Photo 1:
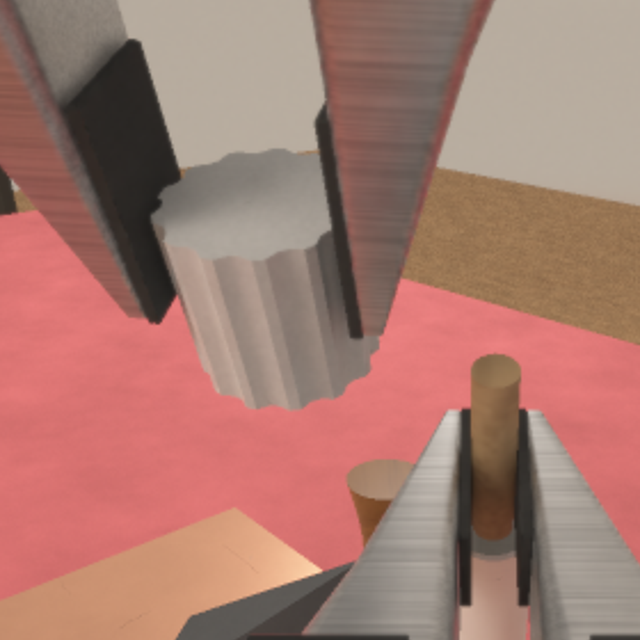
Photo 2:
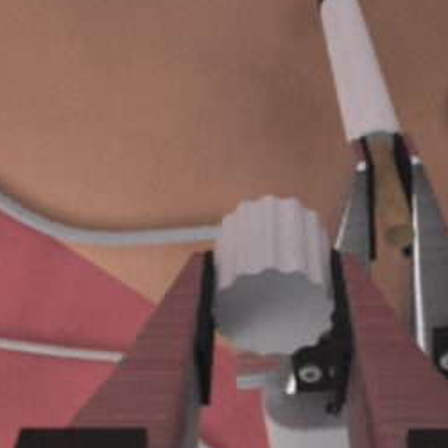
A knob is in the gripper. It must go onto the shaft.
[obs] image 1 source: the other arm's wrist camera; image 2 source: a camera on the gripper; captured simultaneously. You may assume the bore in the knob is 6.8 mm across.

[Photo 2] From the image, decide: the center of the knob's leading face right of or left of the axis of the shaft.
left
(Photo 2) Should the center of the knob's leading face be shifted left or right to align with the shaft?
right
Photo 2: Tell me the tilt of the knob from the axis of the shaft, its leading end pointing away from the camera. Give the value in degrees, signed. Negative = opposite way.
0
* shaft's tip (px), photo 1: [495, 370]
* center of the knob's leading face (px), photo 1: [292, 349]
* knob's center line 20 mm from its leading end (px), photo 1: [260, 214]
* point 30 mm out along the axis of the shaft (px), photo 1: [500, 152]
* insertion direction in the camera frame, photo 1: [0.00, 0.64, 0.76]
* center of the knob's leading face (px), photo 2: [271, 240]
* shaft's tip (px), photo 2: [400, 236]
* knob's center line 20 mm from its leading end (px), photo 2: [273, 307]
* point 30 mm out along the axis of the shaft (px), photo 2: [428, 342]
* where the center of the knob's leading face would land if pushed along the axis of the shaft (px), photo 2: [271, 238]
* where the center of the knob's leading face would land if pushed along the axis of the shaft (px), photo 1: [293, 354]
